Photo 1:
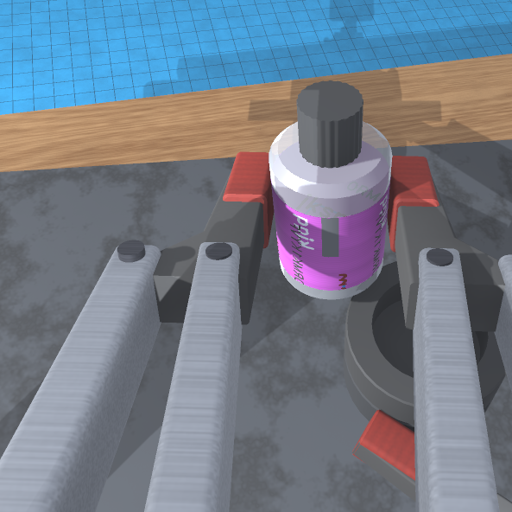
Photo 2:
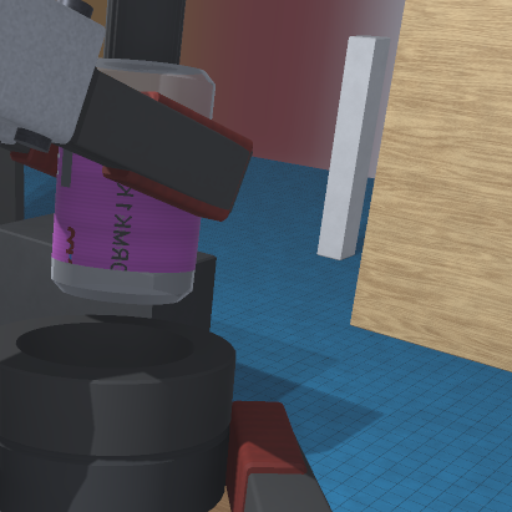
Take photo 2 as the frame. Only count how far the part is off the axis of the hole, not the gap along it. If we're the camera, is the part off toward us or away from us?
away from us

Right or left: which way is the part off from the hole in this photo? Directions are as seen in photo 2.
It's off to the right.

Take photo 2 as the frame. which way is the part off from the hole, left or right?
right

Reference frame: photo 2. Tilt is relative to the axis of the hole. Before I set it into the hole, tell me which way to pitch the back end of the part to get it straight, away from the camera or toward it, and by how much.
Toward the camera by 3°

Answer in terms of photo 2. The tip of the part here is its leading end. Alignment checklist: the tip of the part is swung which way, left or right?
left

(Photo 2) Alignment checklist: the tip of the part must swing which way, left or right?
right
